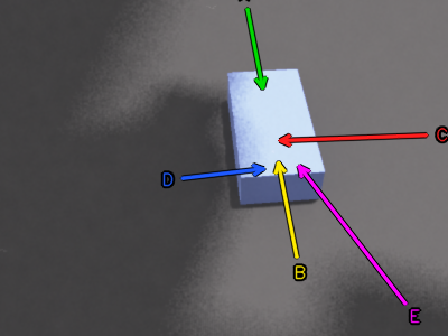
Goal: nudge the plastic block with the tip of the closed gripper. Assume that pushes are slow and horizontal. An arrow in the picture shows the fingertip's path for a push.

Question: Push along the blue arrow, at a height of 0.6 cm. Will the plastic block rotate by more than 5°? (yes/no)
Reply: yes
